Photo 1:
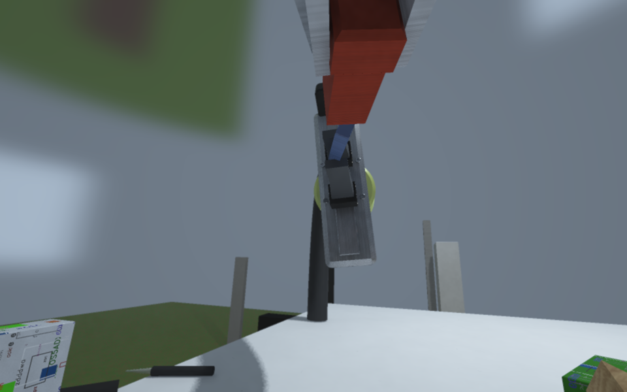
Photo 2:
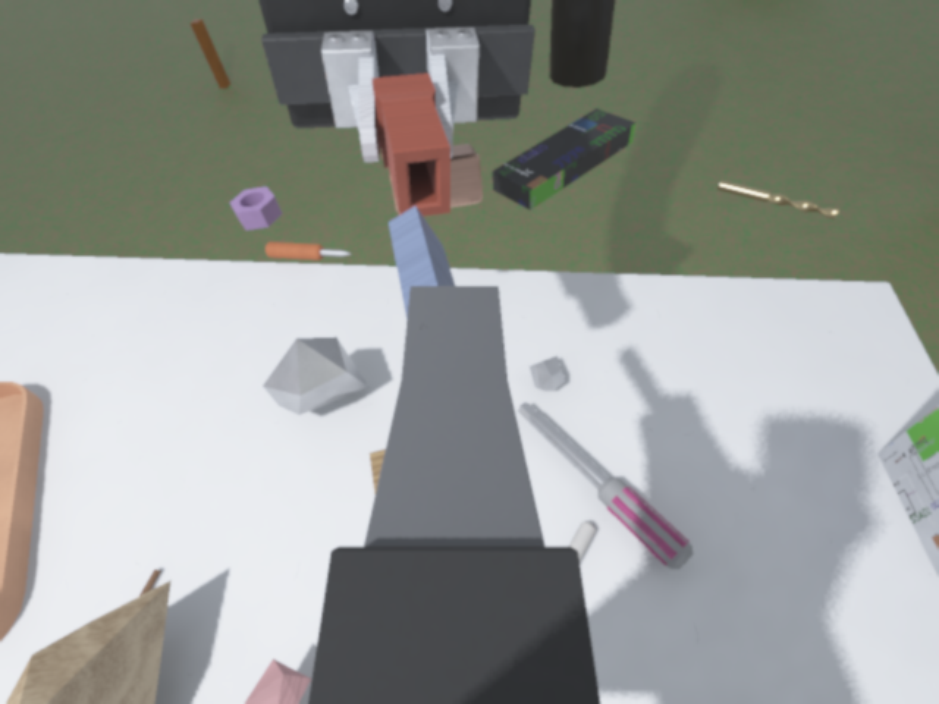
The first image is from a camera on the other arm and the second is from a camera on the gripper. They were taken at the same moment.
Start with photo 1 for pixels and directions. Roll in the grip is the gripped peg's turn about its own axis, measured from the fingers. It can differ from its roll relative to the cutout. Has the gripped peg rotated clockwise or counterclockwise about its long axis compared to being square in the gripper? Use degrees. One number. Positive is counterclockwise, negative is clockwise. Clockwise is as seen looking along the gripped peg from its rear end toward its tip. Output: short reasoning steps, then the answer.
Across its tip, its midline runs from (340,121) to (353,127)
Square in the fingers, that would run from (339,125) to (354,124)
So it's rolled about 27° counterclockwise
=> 27
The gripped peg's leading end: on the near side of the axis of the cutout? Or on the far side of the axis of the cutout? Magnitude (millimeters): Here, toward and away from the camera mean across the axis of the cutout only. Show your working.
Tip at (346,124), cutout at (343,101)
Gap along the axis ≈ 27.7 mm
Pushed straight in, it lands at (356,89)
Its miss has a component of 14.1 px to the far side
Scale that way ≈ 2.05 px/mm
Offset = 14.1 / 2.05 = 6.9 mm
=> Far side, 6.9 mm
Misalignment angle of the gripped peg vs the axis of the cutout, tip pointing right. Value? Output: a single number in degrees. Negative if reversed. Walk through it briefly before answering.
Tip at (346,124)
50 mm back along its center line: (336,155)
If it were straight, that would be at (336,162)
The difference has a component of 1.9 px left
At about 1.45 px/mm, that's 1.9 / 1.45 = 1.3 mm
Its rear end leans asin(1.3 / 50) = 1° that way, so its tip points right
=> 1
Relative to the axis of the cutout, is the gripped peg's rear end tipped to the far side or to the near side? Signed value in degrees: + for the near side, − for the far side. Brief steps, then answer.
Tip at (346,124)
50 mm back along its center line: (336,155)
If it were straight, that would be at (336,162)
The difference has a component of 7.1 px to the far side
At about 1.33 px/mm, that's 7.1 / 1.33 = 5.3 mm
Its rear end leans asin(5.3 / 50) = 6° that way, so its tip points to the near side
=> -6
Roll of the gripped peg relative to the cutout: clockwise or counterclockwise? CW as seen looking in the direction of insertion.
Counterclockwise
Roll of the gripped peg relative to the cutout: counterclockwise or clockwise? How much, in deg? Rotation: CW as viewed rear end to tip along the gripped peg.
Counterclockwise, 27°
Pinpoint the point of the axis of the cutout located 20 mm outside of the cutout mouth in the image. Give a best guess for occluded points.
(337,126)
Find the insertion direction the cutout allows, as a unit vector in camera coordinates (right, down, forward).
[0.04, -0.28, -0.96]
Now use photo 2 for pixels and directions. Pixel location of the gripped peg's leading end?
(416,233)
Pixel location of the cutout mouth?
(423,185)
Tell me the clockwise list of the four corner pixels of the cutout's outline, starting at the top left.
(408,164), (436,161), (438,203), (411,207)
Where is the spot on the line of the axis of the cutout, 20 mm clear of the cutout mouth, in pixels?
(436,228)
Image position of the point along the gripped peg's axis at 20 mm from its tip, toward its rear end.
(429,283)
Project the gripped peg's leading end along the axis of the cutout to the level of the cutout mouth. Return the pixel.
(401,171)
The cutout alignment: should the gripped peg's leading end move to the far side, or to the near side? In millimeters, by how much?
Far side, 6.1 mm
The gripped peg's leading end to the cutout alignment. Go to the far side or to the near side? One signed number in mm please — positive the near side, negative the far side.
-6.1
